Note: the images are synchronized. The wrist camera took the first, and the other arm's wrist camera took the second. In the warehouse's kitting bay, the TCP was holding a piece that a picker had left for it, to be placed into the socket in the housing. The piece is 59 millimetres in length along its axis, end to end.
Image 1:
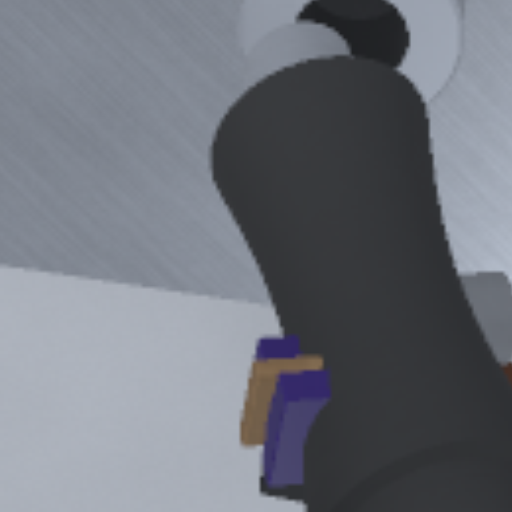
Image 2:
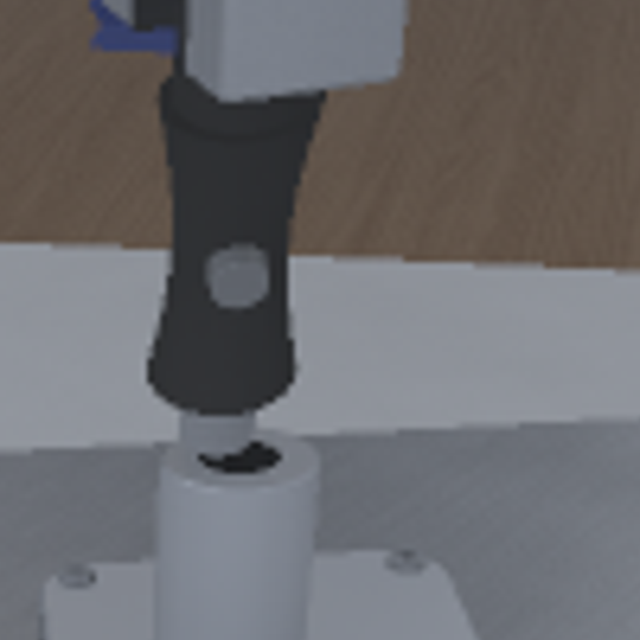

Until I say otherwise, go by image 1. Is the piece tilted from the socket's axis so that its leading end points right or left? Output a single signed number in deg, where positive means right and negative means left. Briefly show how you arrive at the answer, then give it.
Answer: Leading end at [295, 63]
30 mm back along its center line: [392, 373]
If it were straight, that would be at [251, 357]
The difference has a component of 142.5 px right
At about 16.57 px/mm, that's 142.5 / 16.57 = 8.6 mm
Its tail end leans asin(8.6 / 30) = 17° that way, so its leading end points left
Answer: -17
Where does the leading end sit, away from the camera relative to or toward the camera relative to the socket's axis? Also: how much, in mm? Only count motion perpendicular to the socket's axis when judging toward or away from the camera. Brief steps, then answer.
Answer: Image 1: leading end at [295, 63], socket at [350, 38]
Image 2: leading end at [216, 433], socket at [239, 456]
Let g be the gap along the axis, d the offset away from image 1's camera, and s the offset to the right in image 1
s ≈ -3.8 mm
In image 1 it looks 2.3 mm out along the axis: 0.57 g + 0.82 d + 0.02 s = 2.3
In image 2 it looks 2.5 mm out along the axis: 0.91 g - 0.08 d - 0.41 s = 2.5
Solving: g = 1.2 mm, d = 2.1 mm
Answer: 2.1 mm away
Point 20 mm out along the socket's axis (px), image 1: [331, 215]
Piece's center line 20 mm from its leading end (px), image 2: [227, 283]
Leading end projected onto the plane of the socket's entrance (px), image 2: [215, 443]
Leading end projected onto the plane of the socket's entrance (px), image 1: [297, 54]
